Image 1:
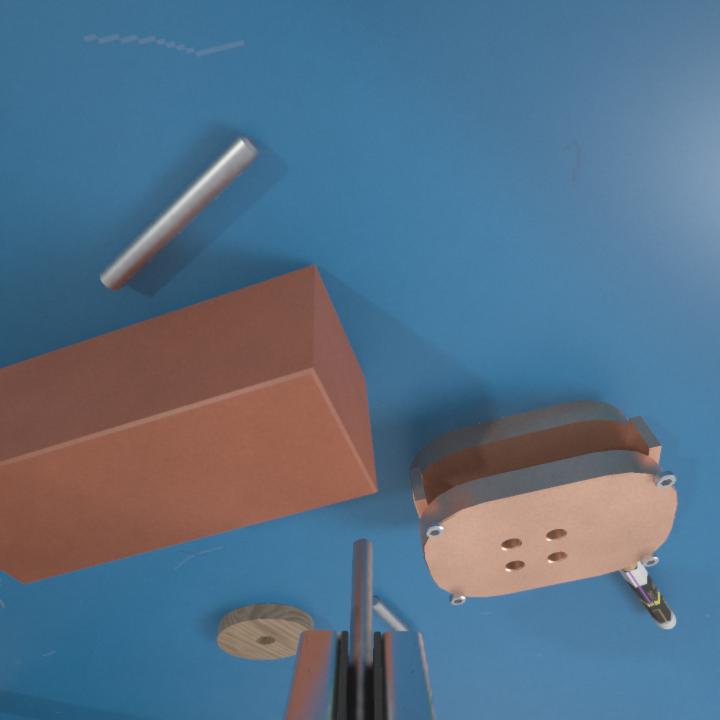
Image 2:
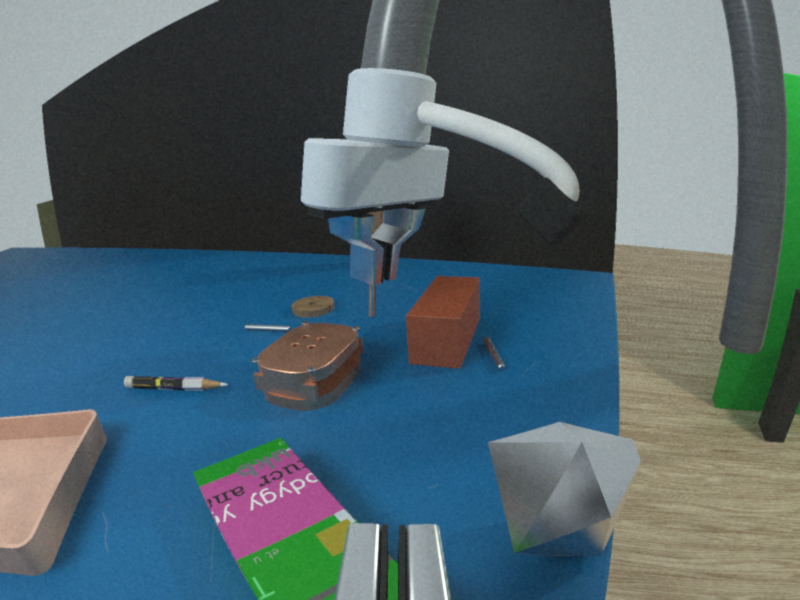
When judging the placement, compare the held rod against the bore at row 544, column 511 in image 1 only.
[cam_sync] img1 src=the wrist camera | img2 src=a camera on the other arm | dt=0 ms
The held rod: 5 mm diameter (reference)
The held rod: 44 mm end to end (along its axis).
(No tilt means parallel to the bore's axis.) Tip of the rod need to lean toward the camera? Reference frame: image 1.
Yes
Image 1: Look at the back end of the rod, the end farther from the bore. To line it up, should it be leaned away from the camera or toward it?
Away
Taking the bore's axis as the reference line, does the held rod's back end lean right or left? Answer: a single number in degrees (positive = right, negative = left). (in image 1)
-3.8
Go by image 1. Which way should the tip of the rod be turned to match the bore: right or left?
Left
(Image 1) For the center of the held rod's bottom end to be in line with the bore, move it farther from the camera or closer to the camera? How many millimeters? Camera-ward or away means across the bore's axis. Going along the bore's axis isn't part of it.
Farther, 18 mm
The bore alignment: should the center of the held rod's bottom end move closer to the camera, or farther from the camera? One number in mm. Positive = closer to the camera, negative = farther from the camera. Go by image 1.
-18
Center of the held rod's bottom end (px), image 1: [362, 542]
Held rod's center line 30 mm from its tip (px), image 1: [360, 670]
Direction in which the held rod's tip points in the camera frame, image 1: [0.00, -0.58, 0.81]
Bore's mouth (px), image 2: [321, 338]
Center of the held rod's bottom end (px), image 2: [372, 316]
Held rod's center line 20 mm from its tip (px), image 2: [372, 289]
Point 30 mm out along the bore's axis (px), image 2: [314, 295]
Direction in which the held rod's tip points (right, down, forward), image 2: [-0.02, 0.95, 0.32]
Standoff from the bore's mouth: 2 mm
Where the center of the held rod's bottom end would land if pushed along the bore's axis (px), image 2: [372, 319]
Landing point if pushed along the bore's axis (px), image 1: [362, 535]
